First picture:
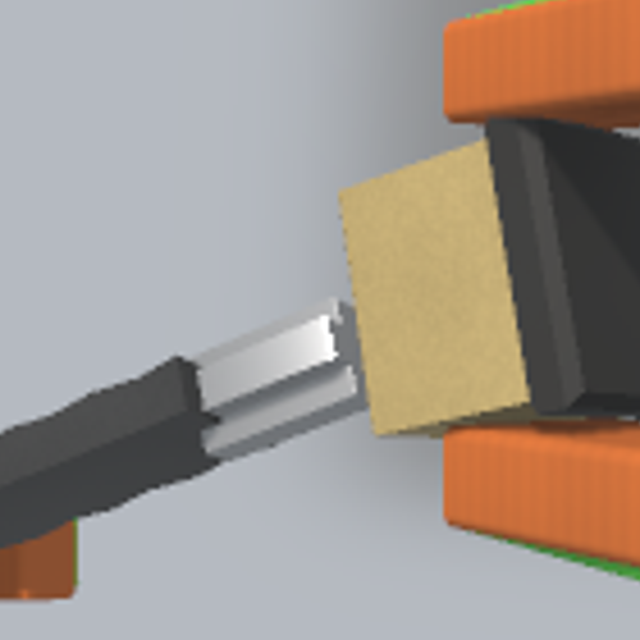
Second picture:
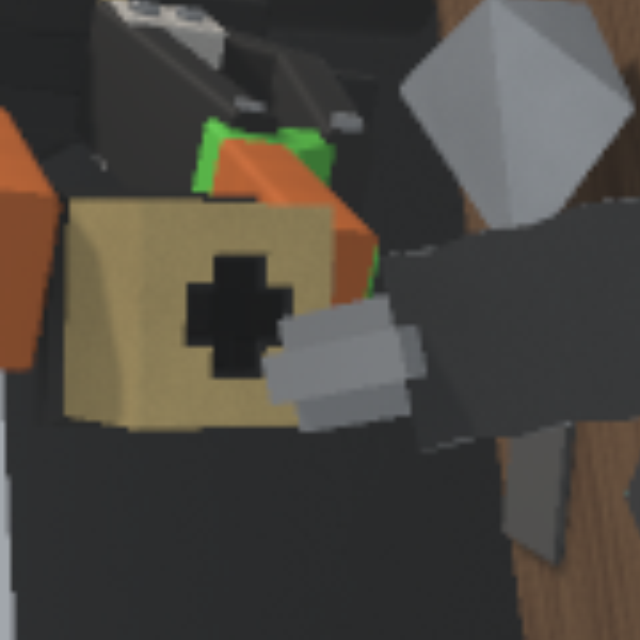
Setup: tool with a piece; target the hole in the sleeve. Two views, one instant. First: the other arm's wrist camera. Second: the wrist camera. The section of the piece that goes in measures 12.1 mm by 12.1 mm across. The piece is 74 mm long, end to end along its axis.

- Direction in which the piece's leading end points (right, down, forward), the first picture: [0.77, -0.37, -0.52]
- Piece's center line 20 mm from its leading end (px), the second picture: [442, 345]
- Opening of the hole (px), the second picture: [239, 315]
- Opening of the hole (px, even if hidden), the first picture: [428, 320]
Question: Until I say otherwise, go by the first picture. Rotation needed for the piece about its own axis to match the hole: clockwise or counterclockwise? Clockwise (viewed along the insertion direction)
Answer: Clockwise
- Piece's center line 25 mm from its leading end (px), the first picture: [177, 423]
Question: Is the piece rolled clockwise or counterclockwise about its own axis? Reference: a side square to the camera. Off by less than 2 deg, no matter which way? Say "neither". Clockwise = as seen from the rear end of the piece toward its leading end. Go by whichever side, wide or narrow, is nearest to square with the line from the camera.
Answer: Counterclockwise
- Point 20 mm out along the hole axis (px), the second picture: [340, 323]
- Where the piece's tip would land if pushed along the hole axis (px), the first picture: [460, 322]
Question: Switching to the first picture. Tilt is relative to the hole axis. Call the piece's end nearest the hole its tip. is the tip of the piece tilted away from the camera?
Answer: yes
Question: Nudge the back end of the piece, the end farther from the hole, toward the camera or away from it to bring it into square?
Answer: Away from it
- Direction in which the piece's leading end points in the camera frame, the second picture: [-0.64, 0.18, 0.75]
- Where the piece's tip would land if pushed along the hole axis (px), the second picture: [237, 364]
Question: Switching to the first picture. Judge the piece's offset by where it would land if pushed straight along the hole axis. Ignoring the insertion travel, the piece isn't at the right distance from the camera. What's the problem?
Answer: It's too far from the camera.
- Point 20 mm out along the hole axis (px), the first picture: [284, 359]
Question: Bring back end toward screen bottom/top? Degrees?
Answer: Toward screen top, 7°
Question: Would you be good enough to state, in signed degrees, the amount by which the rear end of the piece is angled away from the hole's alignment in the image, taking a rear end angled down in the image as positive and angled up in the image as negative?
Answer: +7°
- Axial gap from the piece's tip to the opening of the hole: 14.0 mm
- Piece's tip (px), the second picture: [305, 373]
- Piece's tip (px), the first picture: [357, 349]
